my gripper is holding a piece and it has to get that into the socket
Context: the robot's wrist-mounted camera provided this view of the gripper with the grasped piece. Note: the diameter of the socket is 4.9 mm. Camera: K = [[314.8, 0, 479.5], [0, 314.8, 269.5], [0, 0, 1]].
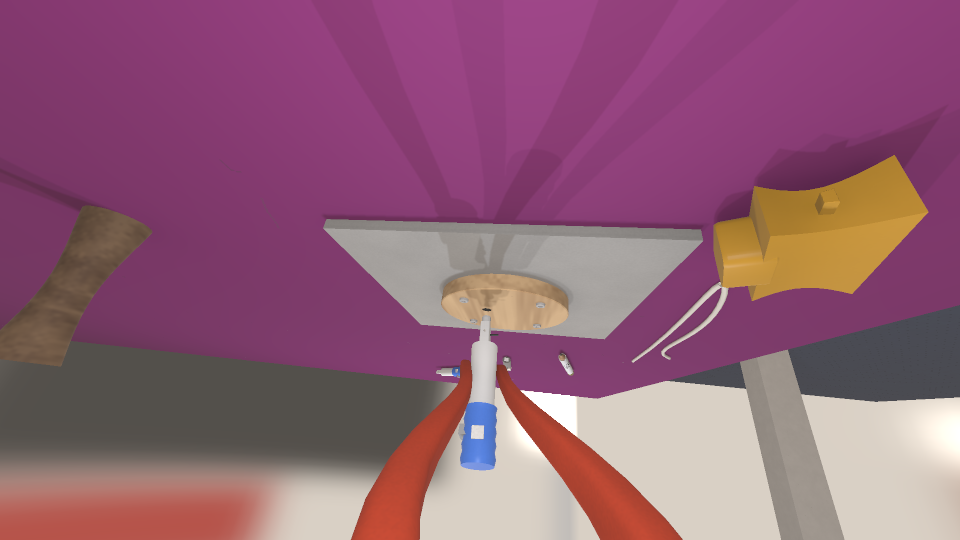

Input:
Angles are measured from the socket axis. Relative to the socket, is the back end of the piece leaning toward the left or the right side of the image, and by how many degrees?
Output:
Toward the right side, 2 degrees

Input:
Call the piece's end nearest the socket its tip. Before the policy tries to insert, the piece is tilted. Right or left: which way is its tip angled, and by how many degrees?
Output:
Left, 2 degrees

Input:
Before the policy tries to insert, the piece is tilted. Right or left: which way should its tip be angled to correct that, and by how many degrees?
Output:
Right, 2 degrees

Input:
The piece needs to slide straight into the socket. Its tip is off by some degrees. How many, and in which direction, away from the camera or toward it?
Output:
18 degrees, away from the camera.
